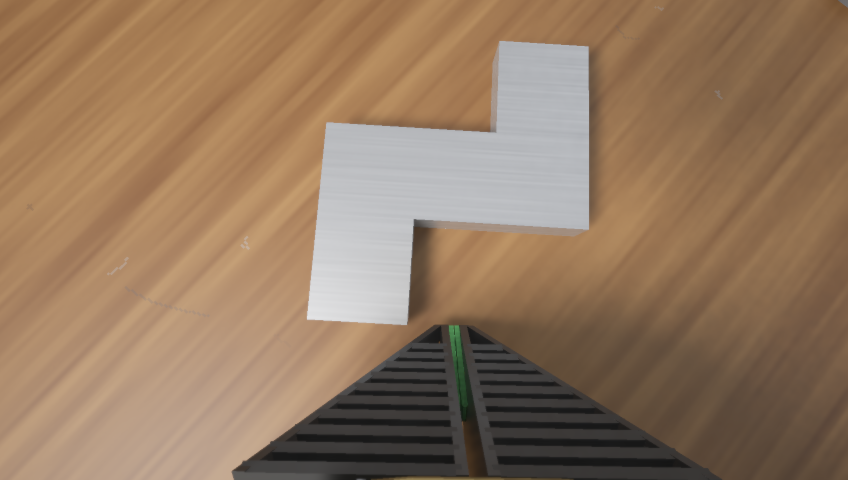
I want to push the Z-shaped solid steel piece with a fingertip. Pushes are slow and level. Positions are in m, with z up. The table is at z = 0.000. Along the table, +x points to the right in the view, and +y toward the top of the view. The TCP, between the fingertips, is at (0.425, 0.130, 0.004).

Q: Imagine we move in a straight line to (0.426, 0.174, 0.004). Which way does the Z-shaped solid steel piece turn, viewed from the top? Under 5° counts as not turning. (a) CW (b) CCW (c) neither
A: c

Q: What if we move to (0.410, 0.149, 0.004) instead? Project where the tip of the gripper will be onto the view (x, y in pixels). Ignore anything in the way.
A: (397, 262)
